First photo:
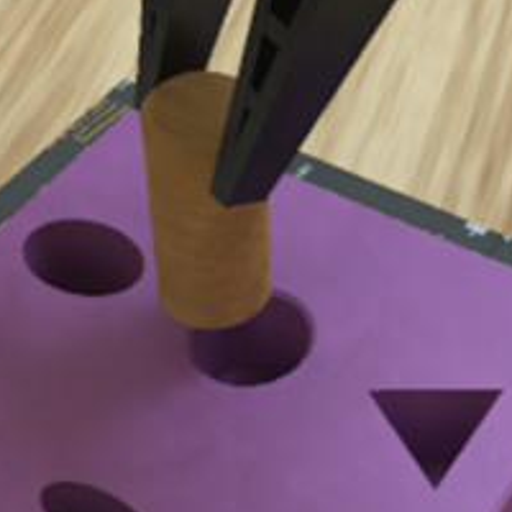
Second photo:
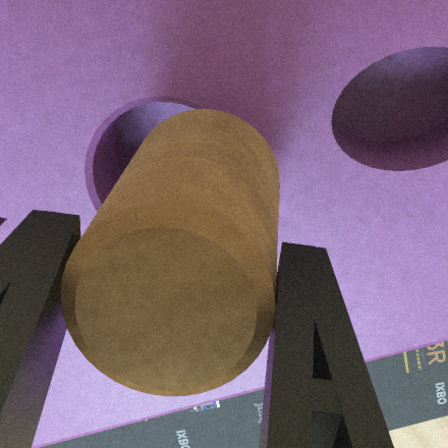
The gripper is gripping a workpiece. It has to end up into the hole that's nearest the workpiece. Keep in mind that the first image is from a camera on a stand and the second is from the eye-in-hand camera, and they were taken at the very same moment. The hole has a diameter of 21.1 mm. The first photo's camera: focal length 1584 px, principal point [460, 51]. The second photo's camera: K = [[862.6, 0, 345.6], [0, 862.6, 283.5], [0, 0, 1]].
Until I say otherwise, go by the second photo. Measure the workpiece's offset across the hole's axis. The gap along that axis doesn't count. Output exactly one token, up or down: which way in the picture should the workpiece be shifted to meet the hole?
down
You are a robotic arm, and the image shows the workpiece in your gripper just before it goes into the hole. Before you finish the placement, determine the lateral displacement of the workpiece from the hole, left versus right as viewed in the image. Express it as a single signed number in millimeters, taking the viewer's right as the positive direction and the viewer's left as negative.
+6.6 mm
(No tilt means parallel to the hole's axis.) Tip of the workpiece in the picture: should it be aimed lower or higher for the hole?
lower
